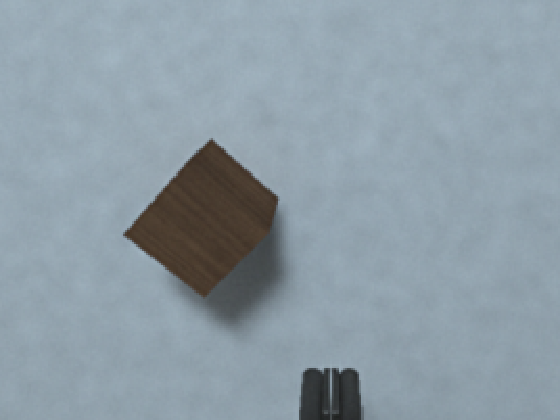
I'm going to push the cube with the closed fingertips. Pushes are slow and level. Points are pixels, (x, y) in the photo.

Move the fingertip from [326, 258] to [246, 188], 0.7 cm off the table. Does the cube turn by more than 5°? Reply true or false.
true
